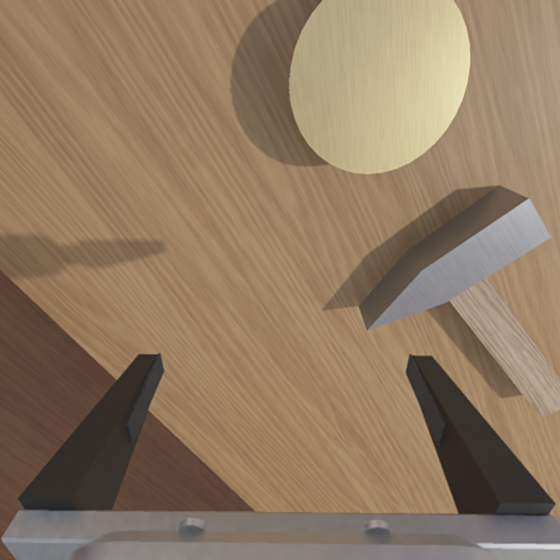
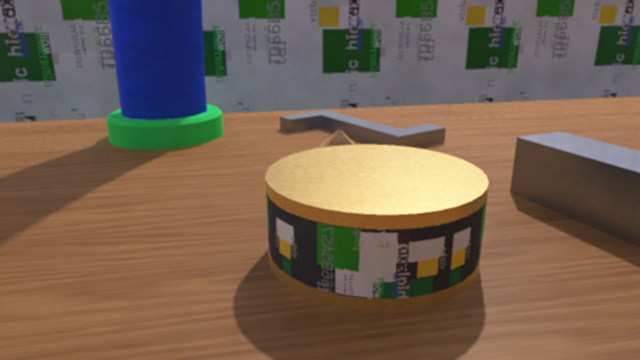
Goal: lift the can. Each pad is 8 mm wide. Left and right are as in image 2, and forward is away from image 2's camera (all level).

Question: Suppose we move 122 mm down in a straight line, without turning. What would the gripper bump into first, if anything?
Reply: Nothing
